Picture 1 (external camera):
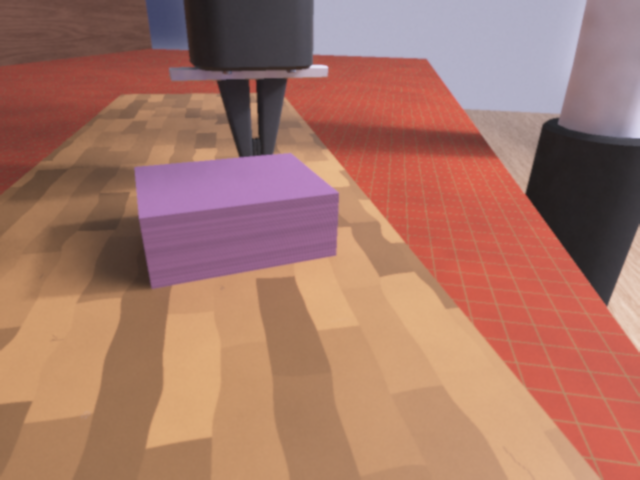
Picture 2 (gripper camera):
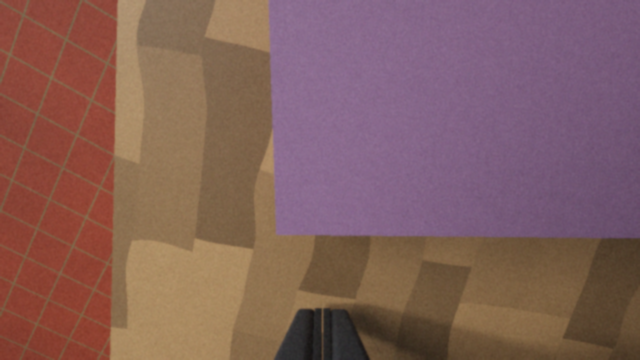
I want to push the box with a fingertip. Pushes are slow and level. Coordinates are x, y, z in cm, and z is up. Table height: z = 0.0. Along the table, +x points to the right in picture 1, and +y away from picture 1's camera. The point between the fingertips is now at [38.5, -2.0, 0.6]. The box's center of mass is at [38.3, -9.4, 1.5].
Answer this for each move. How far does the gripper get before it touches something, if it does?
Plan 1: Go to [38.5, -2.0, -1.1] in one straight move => About 0.6 cm
